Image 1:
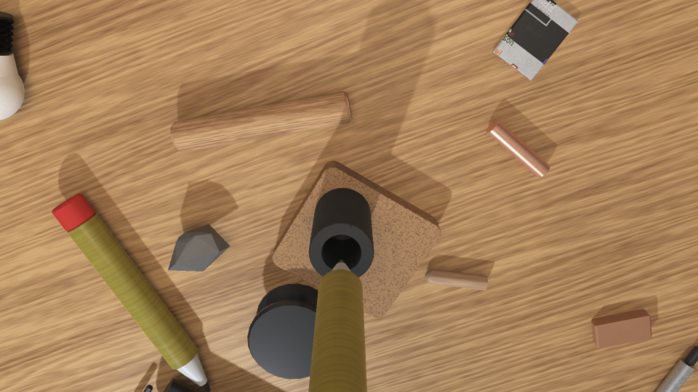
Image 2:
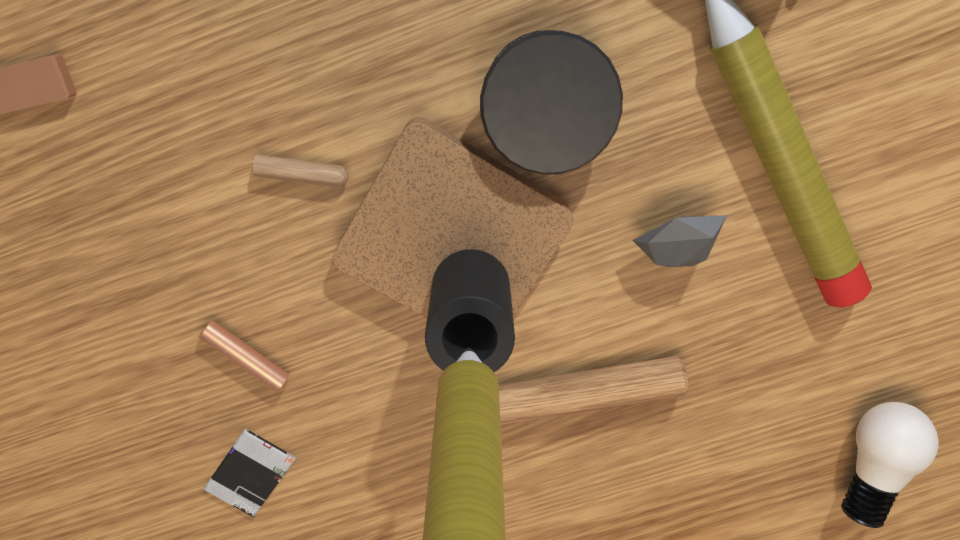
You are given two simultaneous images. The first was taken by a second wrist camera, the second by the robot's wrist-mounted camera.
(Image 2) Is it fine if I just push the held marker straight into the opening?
Yes. It's lined up and straight, so guide it straight in.
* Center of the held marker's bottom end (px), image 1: (341, 261)
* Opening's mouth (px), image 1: (341, 253)
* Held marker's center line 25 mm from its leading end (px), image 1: (340, 290)
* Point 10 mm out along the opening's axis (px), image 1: (341, 263)
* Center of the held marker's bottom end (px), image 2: (469, 350)
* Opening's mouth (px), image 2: (469, 338)
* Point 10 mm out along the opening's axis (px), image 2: (469, 352)
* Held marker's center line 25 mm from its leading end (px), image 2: (468, 389)
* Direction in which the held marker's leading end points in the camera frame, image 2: [0.00, -0.33, 0.94]
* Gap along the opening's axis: 8 mm
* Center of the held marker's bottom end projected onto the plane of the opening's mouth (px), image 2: (469, 338)
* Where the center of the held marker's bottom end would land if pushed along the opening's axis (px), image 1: (341, 253)
